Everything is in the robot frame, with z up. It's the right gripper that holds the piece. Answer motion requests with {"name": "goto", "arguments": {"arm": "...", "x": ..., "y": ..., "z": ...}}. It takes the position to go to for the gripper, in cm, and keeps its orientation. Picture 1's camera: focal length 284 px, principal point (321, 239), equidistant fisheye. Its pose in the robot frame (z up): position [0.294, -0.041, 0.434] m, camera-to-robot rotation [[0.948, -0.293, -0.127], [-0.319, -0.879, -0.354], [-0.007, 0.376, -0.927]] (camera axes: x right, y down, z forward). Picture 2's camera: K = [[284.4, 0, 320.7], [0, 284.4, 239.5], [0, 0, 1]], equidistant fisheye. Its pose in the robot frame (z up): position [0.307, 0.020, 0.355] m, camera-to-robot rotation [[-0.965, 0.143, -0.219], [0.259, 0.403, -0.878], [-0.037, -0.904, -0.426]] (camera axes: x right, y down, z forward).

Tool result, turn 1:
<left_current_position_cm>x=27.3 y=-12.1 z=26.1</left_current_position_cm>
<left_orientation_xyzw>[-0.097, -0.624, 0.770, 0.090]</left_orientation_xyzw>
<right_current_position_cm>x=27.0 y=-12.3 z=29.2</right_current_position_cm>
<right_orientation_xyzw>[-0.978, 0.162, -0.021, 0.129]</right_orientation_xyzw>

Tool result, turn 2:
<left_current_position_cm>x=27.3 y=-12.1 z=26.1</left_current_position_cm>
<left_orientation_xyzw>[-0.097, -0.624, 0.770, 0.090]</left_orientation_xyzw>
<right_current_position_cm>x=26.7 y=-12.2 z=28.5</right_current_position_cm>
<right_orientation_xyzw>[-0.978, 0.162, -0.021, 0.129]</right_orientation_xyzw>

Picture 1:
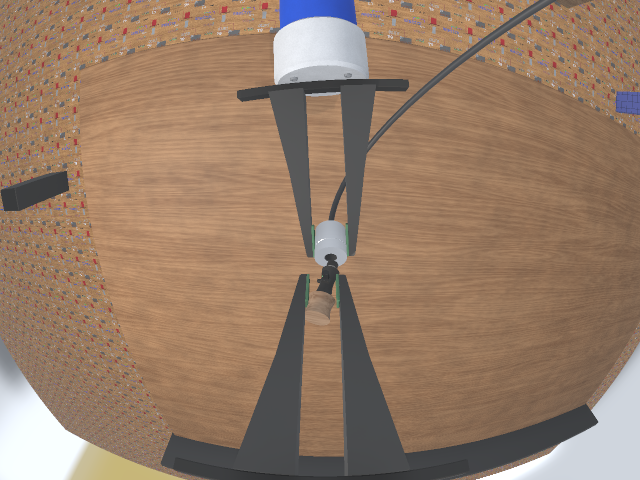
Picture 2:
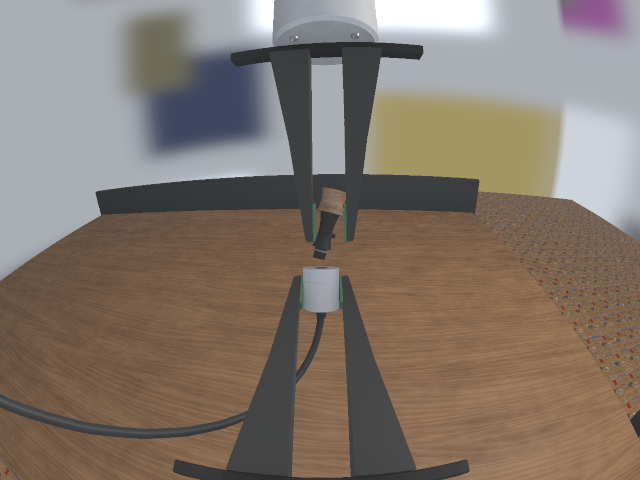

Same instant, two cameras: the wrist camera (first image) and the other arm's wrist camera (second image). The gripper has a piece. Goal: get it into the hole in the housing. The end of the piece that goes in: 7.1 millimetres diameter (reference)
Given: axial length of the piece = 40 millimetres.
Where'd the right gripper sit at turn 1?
x=27.0 y=-12.3 z=29.2
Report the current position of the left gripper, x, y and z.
x=27.3 y=-12.1 z=26.1
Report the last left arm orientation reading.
[-0.097, -0.624, 0.770, 0.090]
